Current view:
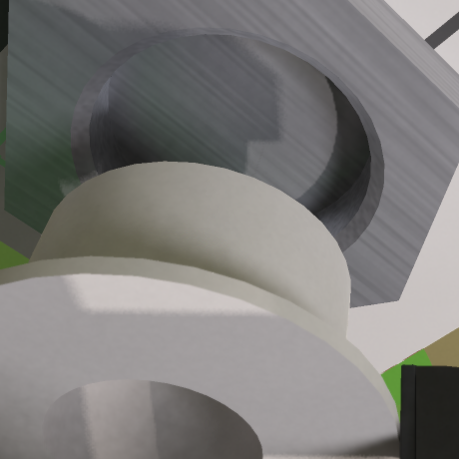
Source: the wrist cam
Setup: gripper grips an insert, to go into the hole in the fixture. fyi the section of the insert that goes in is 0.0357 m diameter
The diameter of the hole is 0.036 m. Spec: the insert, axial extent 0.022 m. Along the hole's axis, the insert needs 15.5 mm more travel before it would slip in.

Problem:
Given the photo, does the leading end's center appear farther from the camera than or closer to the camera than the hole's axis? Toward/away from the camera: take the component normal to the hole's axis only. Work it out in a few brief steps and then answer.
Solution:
Leading end at [198, 281], hole at [229, 168]
Gap along the axis ≈ 15.5 mm
Pushed straight in, it lands at [221, 199]
Its miss has a component of 31.6 px farther from the camera
Scale that way ≈ 6.03 px/mm
Offset = 31.6 / 6.03 = 5.2 mm
So: Farther
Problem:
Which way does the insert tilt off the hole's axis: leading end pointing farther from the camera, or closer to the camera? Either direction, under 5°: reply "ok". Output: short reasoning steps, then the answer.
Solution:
Leading end at [198, 281]
20 mm back along its center line: [159, 426]
If it were straight, that would be at [159, 421]
The difference has a component of 5.2 px farther from the camera
At about 6.09 px/mm, that's 5.2 / 6.09 = 0.9 mm
Its tail end leans asin(0.9 / 20) = 3° that way, so its leading end points closer to the camera
So: ok
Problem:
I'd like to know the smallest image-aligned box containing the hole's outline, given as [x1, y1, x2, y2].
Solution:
[85, 42, 369, 272]
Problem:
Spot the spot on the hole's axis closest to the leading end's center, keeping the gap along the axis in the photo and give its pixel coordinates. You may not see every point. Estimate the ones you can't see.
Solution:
[206, 249]
